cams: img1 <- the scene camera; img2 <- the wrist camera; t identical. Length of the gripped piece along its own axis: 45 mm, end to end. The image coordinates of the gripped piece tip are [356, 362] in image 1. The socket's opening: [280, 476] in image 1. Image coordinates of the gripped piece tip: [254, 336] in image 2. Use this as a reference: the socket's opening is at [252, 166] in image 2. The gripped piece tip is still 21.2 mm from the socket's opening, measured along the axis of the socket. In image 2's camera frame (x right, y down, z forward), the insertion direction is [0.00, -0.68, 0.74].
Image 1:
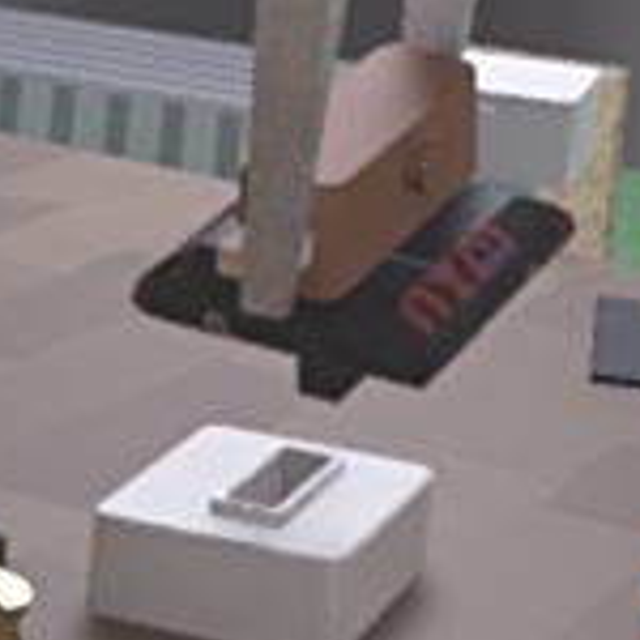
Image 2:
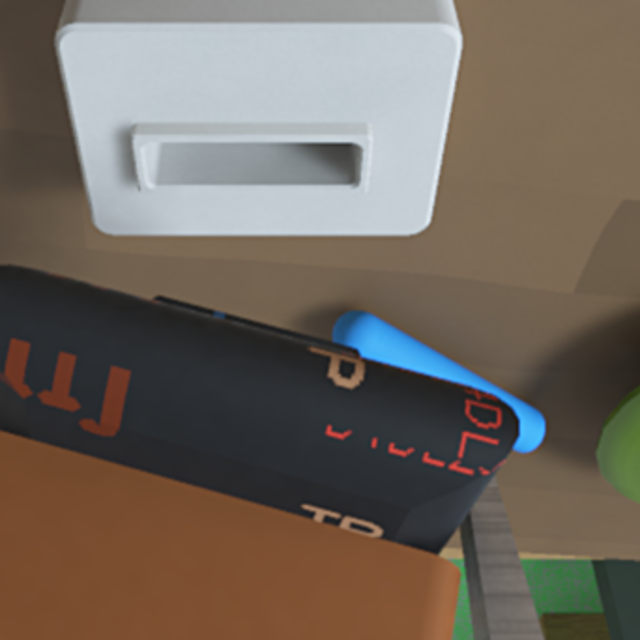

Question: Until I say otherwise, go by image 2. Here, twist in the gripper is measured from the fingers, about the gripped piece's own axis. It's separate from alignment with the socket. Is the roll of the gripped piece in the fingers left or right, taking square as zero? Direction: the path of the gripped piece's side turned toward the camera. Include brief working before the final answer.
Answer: Across its tip, its midline runs from [155, 309] to [355, 363]
Square in the fingers, that would run from [155, 316] to [356, 356]
So it's rolled about 7° right
Final answer: Right
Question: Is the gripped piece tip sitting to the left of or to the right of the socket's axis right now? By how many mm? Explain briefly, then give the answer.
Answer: Tip at [254, 336], socket at [252, 166]
Gap along the axis ≈ 21.2 mm
Pushed straight in, it lands at [256, 217]
Its miss has a component of 5.1 px right
Scale that way ≈ 6.69 px/mm
Offset = 5.1 / 6.69 = 0.8 mm
Final answer: Right, 0.8 mm
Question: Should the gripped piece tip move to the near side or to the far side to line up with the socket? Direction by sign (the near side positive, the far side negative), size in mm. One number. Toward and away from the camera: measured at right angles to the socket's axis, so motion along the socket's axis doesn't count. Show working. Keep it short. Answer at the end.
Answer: Image 2: tip at [254, 336], socket at [252, 166]
Image 1: tip at [356, 362], socket at [280, 476]
Let g be the gap along the axis, d the offset away from image 2's camera, and s the offset to the right in image 2
s ≈ 0.8 mm
In image 2 it looks 23.0 mm out along the axis: 0.72 g + 0.69 d = 23.0
In image 1 it looks 19.2 mm out along the axis: 0.95 g - 0.1 d + 0.29 s = 19.2
Solving: g = 21.2 mm, d = 11.3 mm
Final answer: +11.3
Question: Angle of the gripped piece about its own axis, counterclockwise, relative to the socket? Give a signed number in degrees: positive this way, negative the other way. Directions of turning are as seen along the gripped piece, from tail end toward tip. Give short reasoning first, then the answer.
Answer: Across its tip, its midline runs from [155, 309] to [355, 363]
Matched to the socket, that would run from [155, 316] to [356, 356]
So it's rolled about 7° clockwise
Final answer: -7
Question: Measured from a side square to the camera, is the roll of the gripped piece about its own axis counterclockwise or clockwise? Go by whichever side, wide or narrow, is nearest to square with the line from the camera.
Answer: Counterclockwise
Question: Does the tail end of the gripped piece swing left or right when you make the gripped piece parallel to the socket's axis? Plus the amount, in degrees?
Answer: Right, 13°
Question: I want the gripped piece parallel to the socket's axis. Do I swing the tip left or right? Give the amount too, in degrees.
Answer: Left, 13°
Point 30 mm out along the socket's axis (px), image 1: [296, 298]
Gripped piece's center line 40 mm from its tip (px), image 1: [362, 137]
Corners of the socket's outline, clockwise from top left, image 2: [143, 145], [360, 145], [356, 187], [149, 187]
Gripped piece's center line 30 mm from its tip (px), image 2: [191, 560]
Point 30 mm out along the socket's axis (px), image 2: [248, 346]
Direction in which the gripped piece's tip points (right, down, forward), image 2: [0.22, -0.66, 0.72]
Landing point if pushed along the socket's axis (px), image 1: [344, 488]
